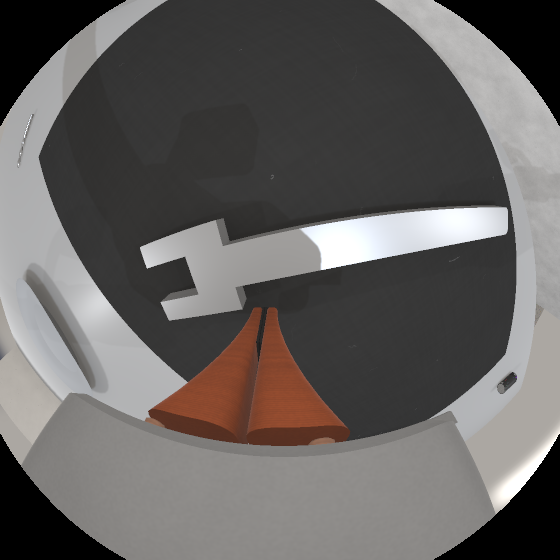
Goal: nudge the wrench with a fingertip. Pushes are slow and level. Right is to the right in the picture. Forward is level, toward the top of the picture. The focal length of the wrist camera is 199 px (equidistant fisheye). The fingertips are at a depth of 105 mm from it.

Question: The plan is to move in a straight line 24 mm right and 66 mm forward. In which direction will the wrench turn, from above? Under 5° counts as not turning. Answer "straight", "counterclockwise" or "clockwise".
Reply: clockwise

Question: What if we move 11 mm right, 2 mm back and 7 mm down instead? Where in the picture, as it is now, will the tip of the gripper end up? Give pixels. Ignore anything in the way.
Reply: (285, 312)

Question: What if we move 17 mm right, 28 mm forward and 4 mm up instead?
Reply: (300, 268)

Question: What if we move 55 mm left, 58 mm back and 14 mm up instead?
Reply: (189, 391)

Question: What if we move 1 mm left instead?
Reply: (263, 316)

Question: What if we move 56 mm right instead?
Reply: (365, 314)
